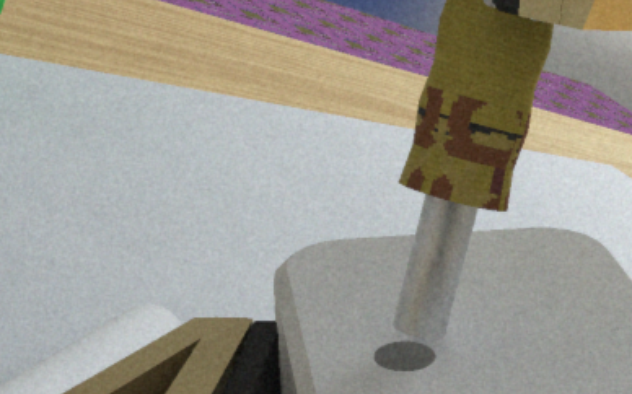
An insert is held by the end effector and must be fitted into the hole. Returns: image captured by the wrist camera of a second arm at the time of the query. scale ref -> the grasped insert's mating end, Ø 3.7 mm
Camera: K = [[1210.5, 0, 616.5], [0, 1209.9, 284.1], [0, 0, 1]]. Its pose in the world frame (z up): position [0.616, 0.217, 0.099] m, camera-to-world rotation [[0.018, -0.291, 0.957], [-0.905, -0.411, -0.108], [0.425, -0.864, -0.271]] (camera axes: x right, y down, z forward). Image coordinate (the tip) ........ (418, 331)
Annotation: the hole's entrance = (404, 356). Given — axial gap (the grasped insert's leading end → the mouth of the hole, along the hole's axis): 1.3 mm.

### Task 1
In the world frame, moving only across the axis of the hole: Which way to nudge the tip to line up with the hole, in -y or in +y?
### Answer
+y
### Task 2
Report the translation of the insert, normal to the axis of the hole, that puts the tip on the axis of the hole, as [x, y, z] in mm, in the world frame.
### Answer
[-1.2, 0.6, -0.4]
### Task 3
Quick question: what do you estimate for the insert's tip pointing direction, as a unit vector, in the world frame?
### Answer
[-0.16, -0.17, -0.97]
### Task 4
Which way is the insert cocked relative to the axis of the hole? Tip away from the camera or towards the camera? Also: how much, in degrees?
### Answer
16° towards
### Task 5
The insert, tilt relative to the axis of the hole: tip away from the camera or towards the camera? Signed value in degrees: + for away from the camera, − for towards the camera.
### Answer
-16
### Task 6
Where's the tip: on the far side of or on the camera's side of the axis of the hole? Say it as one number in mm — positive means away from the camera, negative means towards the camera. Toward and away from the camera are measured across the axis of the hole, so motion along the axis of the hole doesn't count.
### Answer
1.1
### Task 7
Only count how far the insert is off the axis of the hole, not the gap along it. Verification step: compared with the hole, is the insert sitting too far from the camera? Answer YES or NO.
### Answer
YES
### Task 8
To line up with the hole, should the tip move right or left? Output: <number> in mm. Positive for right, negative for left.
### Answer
-0.9
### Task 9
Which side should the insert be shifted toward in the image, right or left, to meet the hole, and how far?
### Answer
Left, 0.9 mm
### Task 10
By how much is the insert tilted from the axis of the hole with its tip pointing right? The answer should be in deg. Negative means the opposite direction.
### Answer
-13
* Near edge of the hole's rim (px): (404, 371)
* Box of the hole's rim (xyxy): [373, 341, 435, 371]
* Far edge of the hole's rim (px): (405, 341)
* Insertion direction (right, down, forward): [-0.08, 0.90, 0.43]
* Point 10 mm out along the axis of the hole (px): (405, 223)
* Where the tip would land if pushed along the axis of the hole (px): (418, 348)
